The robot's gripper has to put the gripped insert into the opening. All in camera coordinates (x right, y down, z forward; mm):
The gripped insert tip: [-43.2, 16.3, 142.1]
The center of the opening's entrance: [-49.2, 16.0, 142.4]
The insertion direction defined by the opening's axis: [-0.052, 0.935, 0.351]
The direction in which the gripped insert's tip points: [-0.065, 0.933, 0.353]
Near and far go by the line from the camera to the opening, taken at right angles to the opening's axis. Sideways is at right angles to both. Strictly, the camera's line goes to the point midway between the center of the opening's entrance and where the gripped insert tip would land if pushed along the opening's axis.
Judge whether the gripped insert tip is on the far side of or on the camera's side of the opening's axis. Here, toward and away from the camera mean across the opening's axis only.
Camera's side
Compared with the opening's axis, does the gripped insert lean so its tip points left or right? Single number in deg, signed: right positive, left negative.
-0.7
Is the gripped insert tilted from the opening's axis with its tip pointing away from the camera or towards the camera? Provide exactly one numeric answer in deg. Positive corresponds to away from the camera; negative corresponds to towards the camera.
+0.4
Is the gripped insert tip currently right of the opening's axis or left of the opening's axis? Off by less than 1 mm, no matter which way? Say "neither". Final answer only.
Right
